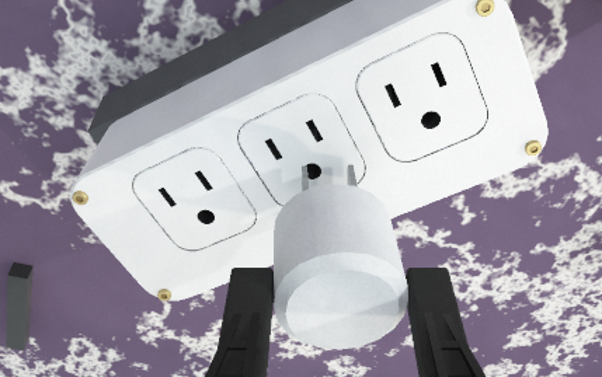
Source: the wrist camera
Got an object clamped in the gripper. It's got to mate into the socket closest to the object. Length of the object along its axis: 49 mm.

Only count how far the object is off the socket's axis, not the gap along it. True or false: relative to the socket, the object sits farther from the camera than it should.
True
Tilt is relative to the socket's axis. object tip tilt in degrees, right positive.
-4
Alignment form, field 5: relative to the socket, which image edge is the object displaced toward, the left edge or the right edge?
Right edge
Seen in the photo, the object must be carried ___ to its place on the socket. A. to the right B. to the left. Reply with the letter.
B
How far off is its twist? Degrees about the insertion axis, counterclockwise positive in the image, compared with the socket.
-27
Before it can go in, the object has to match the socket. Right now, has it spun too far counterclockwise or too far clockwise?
clockwise
